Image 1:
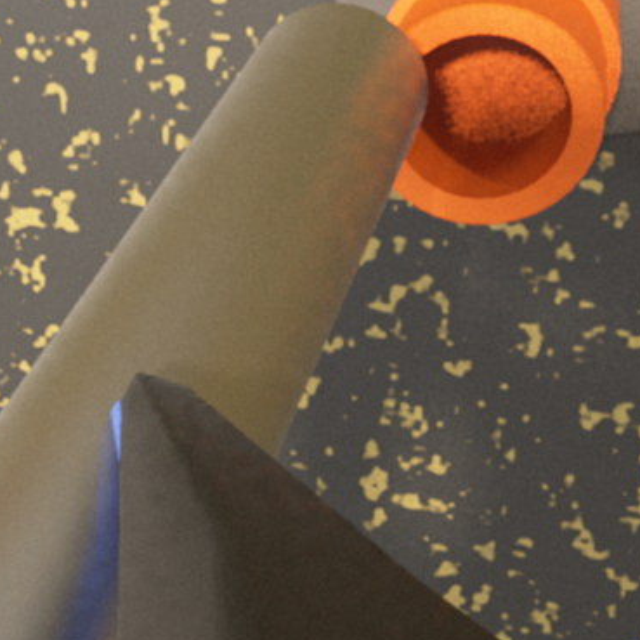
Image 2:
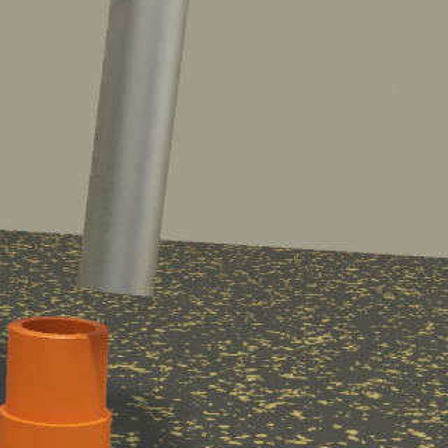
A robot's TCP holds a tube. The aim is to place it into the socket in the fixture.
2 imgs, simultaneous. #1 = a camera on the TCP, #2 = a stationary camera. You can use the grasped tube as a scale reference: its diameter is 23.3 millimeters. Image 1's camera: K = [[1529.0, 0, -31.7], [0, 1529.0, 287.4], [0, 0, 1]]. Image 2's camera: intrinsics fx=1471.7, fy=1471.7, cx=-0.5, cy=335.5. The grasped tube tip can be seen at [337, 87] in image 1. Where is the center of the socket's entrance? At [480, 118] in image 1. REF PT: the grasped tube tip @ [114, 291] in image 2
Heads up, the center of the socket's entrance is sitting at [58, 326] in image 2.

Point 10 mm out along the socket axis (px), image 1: [475, 139]
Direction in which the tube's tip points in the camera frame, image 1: [0.40, -0.48, 0.78]
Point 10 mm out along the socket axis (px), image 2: [60, 295]
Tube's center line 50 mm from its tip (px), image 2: [134, 126]
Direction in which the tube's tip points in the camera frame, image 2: [-0.11, 0.99, 0.09]
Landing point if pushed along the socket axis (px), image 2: [112, 335]
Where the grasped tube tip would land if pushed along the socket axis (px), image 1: [352, 61]

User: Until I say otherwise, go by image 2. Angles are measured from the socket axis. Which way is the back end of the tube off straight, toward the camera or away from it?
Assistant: Away from the camera, by 7°.

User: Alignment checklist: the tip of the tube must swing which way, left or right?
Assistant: right

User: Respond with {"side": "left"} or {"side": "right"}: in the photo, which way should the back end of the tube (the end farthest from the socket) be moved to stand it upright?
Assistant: {"side": "left"}

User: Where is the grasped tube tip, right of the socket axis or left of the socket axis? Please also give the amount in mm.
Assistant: Right, 16.7 mm

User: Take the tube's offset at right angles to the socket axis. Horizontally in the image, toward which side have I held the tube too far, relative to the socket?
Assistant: The right.

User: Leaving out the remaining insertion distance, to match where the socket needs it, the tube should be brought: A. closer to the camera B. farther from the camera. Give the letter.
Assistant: B

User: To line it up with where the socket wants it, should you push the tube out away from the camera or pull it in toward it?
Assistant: Push out

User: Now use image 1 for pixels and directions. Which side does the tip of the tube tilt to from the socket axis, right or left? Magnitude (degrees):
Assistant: Right, 1°

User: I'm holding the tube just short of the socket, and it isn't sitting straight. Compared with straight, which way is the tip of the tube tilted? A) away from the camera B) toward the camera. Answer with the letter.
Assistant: B
